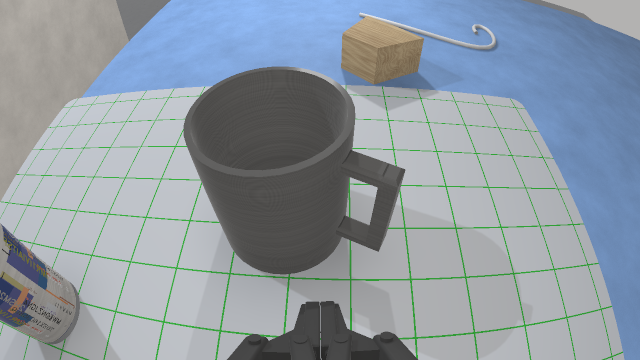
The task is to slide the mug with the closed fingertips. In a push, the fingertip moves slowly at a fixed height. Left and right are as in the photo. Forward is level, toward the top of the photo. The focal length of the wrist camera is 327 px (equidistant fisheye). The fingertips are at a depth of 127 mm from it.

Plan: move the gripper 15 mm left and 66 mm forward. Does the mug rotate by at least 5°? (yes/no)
no

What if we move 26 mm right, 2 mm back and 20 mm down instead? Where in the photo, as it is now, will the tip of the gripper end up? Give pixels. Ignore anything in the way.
[375, 335]

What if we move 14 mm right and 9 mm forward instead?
[354, 303]

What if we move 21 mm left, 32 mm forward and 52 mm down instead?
[286, 293]
